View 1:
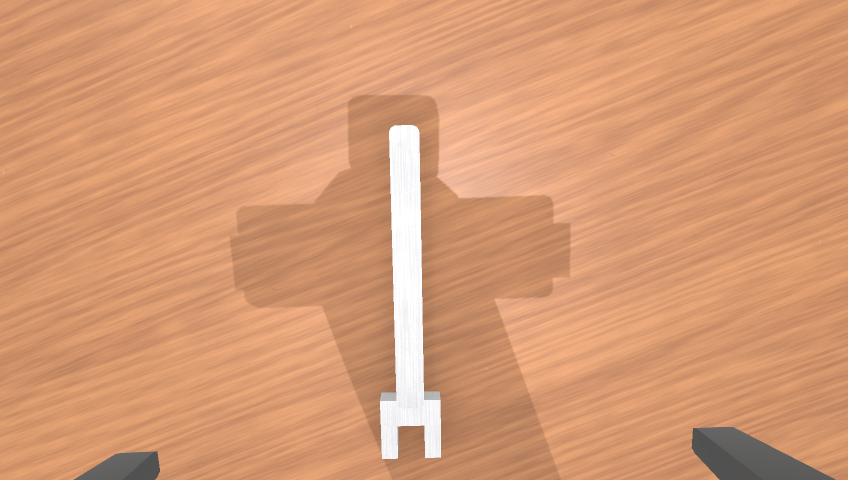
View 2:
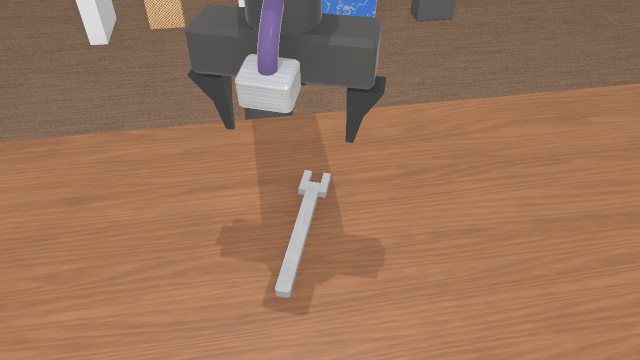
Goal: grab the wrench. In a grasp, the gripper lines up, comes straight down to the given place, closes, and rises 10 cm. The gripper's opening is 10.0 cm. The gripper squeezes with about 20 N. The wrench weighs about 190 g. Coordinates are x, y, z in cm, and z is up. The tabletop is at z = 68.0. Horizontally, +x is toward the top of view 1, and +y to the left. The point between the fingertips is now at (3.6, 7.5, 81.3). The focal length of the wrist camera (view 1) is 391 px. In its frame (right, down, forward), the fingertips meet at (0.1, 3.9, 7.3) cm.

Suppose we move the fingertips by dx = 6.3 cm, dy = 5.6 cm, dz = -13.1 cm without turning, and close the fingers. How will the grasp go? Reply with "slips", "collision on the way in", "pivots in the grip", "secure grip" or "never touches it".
collision on the way in

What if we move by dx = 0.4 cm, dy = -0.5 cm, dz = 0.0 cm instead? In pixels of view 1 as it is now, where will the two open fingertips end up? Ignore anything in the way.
(183, 443) and (720, 420)
